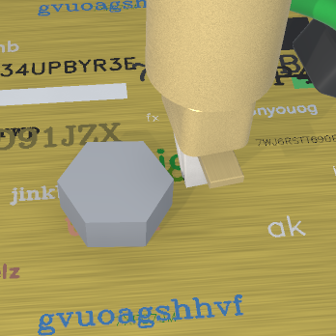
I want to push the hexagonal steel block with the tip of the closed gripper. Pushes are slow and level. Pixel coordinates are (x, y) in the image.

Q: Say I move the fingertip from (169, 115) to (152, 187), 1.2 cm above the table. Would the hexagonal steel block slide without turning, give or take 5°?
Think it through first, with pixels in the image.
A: In the image, it goes mostly down.
The center of mass is at (115, 193).
The push's line passes right of the center of mass.
Pushing down, right of the center of mass, turns it clockwise.
Answer: No.
